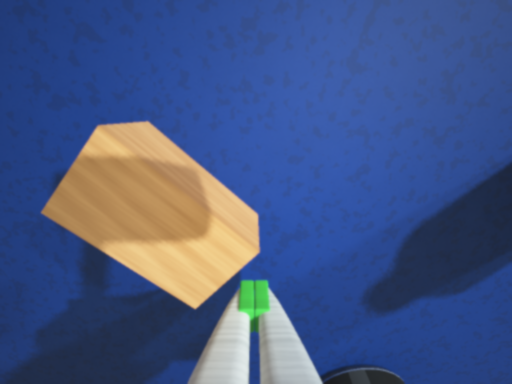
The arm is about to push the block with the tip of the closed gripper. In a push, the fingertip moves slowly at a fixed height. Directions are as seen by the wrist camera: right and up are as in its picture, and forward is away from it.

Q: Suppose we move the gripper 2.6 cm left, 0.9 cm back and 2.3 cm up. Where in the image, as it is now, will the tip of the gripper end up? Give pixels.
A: (198, 250)

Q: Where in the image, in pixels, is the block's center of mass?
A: (171, 213)

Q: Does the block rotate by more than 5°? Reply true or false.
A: false
